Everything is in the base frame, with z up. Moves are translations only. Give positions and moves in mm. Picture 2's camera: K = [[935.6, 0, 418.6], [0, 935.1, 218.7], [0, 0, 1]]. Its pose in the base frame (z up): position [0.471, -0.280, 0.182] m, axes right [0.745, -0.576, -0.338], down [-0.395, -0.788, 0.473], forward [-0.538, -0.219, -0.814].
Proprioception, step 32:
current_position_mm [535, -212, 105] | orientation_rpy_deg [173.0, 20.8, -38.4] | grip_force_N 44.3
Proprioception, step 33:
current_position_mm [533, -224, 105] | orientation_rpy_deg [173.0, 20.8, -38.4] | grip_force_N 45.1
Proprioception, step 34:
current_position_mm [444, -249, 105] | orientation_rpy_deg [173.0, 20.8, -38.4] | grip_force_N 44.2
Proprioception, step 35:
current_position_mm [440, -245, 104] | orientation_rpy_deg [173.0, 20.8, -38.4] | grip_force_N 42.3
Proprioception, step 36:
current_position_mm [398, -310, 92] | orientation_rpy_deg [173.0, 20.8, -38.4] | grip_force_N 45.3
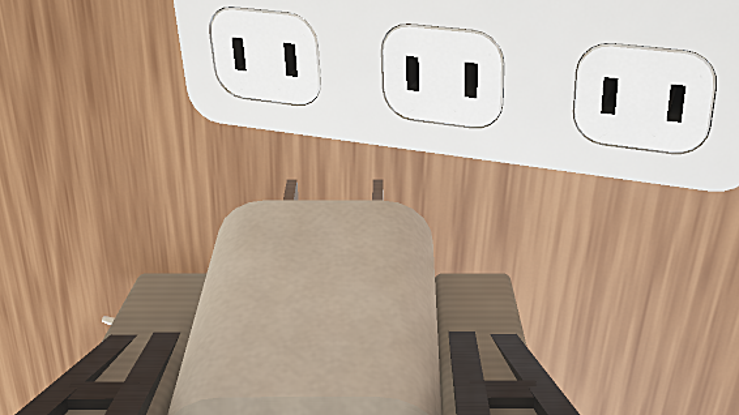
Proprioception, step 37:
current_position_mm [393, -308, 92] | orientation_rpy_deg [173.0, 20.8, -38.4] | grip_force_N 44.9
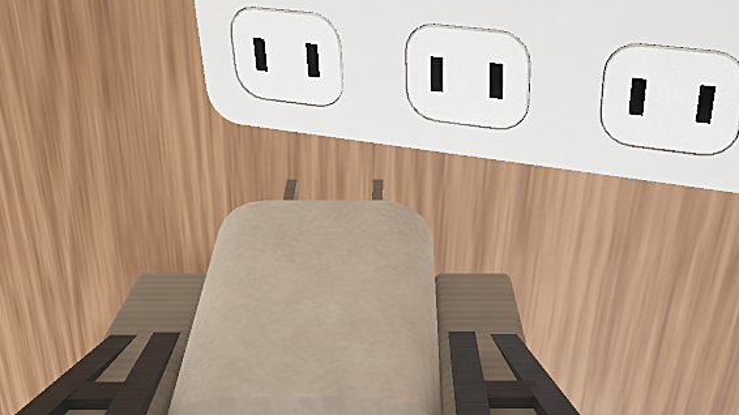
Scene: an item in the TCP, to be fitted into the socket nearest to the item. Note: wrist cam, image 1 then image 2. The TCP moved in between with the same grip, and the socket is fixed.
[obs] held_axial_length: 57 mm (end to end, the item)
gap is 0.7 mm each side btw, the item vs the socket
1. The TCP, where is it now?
[393, -308, 92]

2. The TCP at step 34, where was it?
[444, -249, 105]

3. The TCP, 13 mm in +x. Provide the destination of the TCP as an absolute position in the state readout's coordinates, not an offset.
[406, -308, 92]
